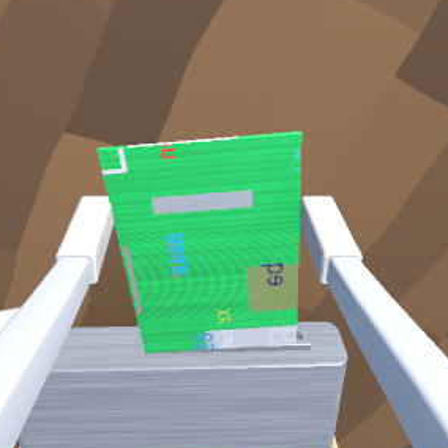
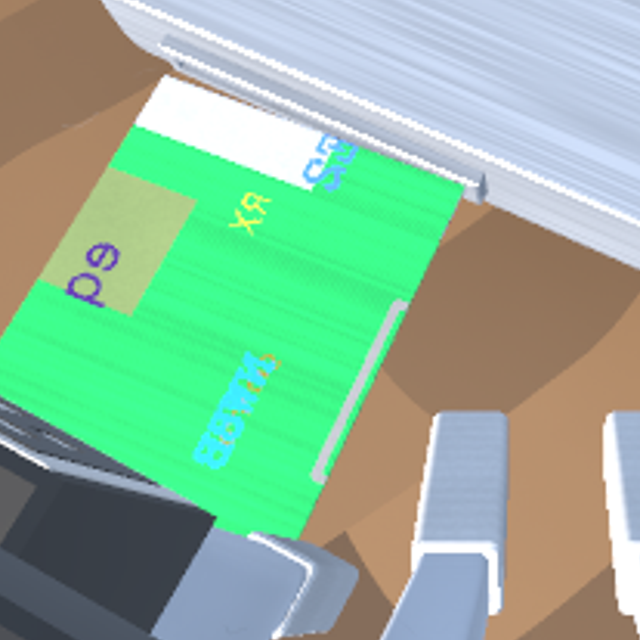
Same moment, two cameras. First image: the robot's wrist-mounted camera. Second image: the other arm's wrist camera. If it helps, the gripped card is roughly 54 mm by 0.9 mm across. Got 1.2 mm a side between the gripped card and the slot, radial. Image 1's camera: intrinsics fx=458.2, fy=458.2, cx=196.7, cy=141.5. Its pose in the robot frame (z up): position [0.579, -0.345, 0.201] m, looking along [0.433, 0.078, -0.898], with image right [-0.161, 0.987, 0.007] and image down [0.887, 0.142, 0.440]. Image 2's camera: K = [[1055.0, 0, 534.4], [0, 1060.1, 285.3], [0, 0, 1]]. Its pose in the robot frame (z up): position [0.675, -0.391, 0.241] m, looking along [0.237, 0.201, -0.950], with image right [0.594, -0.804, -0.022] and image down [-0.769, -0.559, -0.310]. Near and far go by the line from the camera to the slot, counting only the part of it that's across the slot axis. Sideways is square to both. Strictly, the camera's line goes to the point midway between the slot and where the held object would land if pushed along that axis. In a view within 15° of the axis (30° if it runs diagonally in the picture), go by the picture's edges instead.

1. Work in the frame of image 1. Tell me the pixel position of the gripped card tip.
(220, 347)

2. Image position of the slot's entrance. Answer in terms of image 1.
(226, 337)

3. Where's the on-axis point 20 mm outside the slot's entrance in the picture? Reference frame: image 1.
(227, 297)

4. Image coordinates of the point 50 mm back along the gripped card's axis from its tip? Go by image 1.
(209, 242)

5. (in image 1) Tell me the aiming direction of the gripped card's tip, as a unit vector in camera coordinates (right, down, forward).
[0.09, 0.86, 0.50]

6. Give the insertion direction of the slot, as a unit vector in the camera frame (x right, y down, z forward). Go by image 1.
[0.03, 0.90, 0.44]

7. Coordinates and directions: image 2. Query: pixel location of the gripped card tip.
(312, 129)

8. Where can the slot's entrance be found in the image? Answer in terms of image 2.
(318, 126)

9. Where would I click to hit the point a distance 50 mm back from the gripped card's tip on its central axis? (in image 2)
(160, 408)

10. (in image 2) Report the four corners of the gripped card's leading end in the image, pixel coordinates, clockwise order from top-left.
(172, 76), (457, 182), (458, 184), (174, 79)

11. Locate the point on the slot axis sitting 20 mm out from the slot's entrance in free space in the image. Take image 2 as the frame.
(259, 225)

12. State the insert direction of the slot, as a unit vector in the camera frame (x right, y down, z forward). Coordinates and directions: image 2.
[0.43, -0.86, 0.27]

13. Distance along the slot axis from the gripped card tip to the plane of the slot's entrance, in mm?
3.6 mm

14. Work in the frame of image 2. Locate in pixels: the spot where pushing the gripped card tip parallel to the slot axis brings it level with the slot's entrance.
(323, 111)

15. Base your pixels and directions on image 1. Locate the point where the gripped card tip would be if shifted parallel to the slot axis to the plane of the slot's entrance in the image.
(220, 354)

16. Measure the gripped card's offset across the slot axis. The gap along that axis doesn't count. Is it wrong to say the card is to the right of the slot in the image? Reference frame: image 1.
Yes

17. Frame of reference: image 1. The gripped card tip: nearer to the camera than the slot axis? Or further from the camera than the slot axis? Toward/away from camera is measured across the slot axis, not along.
nearer

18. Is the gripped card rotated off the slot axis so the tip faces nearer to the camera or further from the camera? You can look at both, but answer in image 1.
further

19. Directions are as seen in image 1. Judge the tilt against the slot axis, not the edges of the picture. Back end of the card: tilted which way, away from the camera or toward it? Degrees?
Toward the camera, 4°

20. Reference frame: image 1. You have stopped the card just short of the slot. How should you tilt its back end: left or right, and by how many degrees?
Right, 4°

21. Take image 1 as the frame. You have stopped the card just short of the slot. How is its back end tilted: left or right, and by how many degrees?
Left, 4°

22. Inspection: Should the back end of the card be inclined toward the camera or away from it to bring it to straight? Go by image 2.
The back end should be inclined 5° away from the camera.

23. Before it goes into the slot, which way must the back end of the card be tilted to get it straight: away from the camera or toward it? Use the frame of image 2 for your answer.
The back end must be tilted 5° away from the camera.
